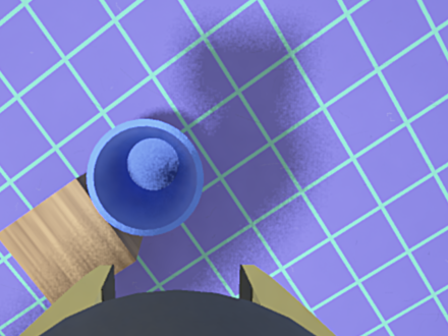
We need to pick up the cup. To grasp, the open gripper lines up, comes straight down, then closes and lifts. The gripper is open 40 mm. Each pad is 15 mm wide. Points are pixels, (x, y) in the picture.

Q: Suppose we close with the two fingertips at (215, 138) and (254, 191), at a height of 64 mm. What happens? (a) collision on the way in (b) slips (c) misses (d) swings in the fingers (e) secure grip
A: c
